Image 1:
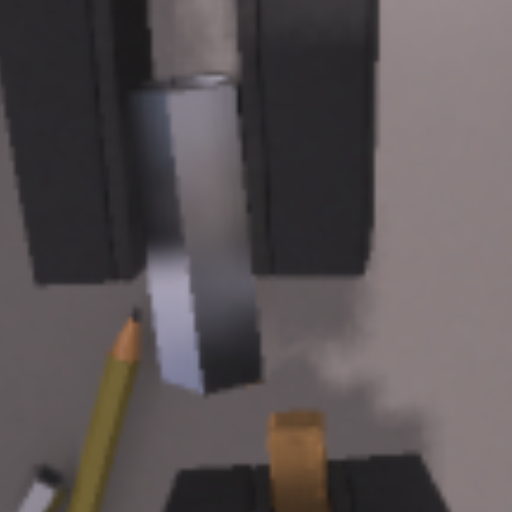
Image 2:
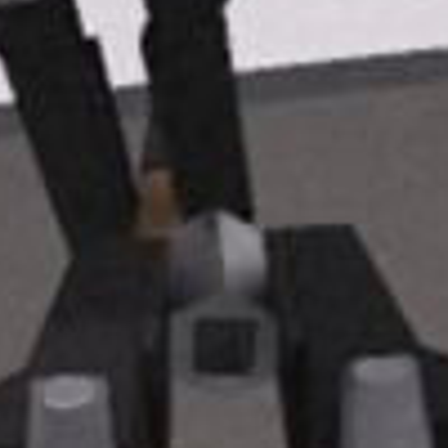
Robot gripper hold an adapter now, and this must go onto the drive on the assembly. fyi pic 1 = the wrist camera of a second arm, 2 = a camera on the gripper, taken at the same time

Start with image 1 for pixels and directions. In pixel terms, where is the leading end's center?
[222, 370]
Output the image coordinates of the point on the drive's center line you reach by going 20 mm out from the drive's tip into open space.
[283, 248]
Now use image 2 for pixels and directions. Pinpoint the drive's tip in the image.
[161, 253]
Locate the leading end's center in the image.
[213, 254]
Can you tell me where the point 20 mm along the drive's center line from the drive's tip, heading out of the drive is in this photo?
[157, 309]
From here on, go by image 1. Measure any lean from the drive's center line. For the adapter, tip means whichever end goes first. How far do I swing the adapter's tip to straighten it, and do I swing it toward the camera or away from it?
2°, toward the camera
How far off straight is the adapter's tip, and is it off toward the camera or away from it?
2°, away from the camera
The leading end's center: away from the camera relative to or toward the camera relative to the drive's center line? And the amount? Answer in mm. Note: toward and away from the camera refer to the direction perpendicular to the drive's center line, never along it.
0.5 mm toward
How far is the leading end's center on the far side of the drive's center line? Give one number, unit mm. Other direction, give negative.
-0.5
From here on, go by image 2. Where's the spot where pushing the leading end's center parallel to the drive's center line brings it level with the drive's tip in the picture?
[212, 237]
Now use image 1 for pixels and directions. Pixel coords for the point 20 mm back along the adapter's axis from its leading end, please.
[201, 195]
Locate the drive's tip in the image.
[295, 419]
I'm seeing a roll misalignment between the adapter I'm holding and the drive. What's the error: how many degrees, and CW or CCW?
13° CW
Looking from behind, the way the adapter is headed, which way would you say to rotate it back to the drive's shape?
Counterclockwise.
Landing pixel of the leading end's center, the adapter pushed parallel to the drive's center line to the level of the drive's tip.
[227, 427]
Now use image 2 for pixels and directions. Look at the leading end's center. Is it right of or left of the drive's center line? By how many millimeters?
7.4 mm right
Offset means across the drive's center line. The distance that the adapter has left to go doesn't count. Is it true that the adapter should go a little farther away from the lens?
Yes
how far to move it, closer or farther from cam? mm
farther, 2.4 mm
